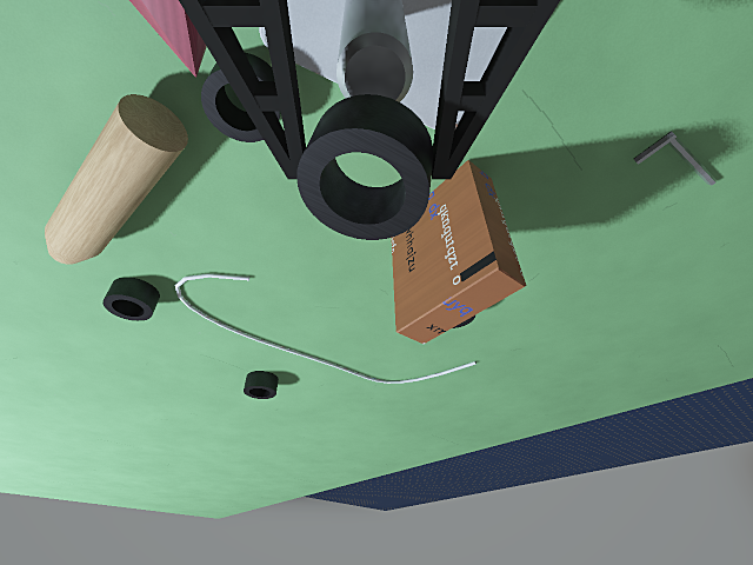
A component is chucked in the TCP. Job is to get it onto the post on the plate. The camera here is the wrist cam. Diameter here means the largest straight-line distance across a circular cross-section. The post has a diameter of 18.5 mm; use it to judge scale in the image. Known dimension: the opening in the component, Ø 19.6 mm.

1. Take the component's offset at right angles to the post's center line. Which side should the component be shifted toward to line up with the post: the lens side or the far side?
the lens side

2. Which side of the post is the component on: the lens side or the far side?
the far side

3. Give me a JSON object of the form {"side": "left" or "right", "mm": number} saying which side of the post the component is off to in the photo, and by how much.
{"side": "left", "mm": 0.8}

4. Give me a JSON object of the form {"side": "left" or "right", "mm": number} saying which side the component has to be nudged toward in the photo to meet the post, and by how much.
{"side": "right", "mm": 0.8}

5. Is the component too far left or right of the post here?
left

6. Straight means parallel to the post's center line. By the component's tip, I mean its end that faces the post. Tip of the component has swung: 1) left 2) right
2
